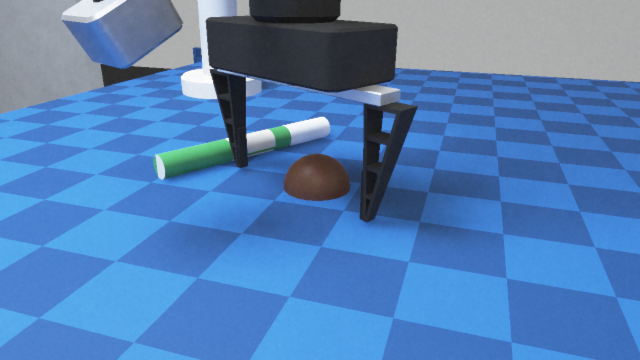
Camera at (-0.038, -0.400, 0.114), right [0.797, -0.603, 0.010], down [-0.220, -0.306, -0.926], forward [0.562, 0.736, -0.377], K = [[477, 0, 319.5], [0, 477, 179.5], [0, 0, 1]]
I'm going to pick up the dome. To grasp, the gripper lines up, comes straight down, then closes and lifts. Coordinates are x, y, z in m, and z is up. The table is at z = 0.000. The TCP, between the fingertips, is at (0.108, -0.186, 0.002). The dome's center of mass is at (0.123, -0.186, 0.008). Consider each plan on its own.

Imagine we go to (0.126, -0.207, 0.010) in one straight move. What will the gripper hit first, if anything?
Nothing

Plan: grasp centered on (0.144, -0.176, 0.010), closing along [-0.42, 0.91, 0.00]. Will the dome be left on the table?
Yes.

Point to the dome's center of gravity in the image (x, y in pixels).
(316, 175)

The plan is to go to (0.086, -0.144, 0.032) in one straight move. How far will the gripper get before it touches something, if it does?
About 0.012 m
